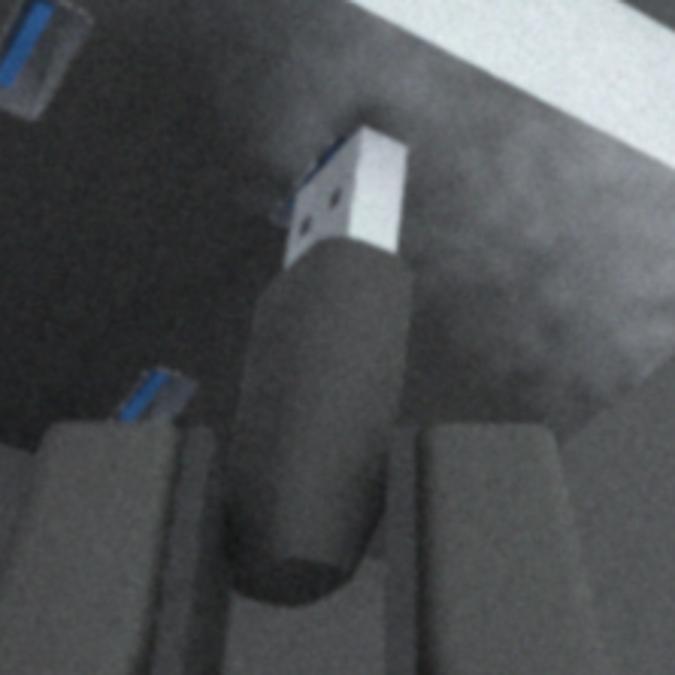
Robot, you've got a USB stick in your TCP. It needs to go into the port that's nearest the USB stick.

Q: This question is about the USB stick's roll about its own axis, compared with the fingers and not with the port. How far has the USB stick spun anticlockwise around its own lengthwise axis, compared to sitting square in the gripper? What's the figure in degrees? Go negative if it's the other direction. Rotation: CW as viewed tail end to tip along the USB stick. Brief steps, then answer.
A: Across its tip, its midline runs from x=328, y=159 to x=373, y=179
Square in the fingers, that would run from x=325, y=167 to x=376, y=171
So it's rolled about 31° clockwise
=> -31
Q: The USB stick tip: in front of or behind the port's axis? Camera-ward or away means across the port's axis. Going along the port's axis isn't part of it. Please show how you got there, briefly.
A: Tip at x=351, y=169, port at x=329, y=189
Gap along the axis ≈ 1.4 mm
Pushed straight in, it lands at x=351, y=159
Its miss has a component of 31.0 px toward the viewer
Scale that way ≈ 8.12 px/mm
Offset = 31.0 / 8.12 = 3.8 mm
=> In front
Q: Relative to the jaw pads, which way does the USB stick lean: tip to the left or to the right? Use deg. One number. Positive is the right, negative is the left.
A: 5
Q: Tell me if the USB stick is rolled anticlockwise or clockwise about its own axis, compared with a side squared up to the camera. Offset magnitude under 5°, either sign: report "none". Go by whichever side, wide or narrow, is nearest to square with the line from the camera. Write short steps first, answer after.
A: Across its tip, its midline runs from x=328, y=159 to x=373, y=179
Square to the camera, that would run from x=325, y=166 to x=376, y=173
So it's rolled about 25° clockwise
=> Clockwise
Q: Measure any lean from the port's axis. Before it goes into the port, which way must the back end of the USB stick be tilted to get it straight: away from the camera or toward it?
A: The back end must be tilted 9° toward the camera.
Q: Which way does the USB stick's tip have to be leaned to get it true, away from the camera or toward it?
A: Away
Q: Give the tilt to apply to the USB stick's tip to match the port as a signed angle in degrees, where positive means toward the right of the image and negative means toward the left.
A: -4°
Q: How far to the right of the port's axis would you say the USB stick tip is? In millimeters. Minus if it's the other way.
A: 1.8
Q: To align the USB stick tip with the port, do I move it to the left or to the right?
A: Left
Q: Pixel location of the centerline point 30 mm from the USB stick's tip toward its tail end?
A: x=306, y=484
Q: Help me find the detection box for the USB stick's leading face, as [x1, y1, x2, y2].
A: [296, 124, 409, 211]
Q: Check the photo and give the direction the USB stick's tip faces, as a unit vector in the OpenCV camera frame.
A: [0.05, -0.81, 0.58]
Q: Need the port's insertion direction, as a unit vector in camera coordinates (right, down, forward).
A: [-0.04, -0.72, 0.69]
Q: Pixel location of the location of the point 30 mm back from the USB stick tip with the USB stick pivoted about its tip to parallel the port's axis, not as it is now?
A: x=338, y=455
